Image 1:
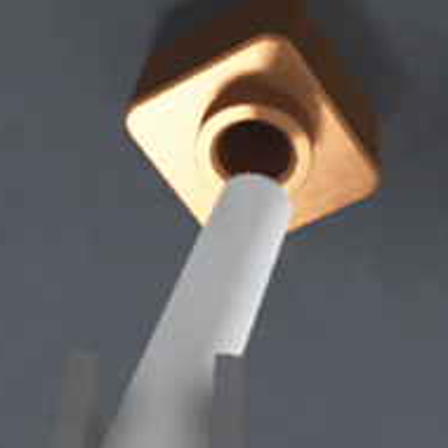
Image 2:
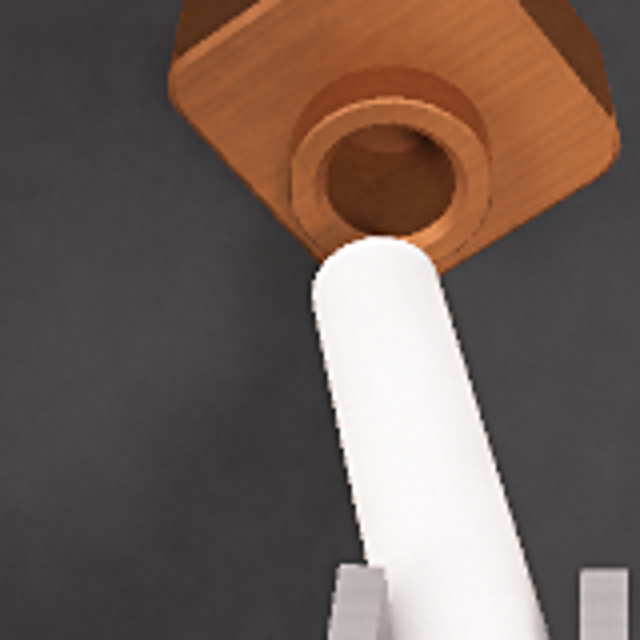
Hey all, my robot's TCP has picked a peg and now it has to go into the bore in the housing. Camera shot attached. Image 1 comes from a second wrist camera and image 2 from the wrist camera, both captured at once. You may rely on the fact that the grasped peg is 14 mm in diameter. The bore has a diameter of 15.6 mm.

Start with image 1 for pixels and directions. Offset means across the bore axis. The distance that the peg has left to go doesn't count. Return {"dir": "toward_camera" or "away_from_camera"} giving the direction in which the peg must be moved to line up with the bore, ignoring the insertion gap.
{"dir": "away_from_camera"}
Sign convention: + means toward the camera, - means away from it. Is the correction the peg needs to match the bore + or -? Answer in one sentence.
The correction is -.
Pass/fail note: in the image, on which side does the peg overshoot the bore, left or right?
Right
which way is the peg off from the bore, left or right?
right
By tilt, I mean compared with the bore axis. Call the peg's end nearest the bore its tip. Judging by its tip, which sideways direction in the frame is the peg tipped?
Right
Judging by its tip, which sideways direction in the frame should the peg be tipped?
Left
